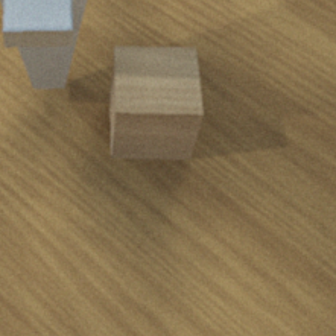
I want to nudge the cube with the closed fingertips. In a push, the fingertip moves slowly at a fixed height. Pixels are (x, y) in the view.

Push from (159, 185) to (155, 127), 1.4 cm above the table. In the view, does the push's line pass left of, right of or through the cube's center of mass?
Through it

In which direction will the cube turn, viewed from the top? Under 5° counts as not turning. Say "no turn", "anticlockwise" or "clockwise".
no turn
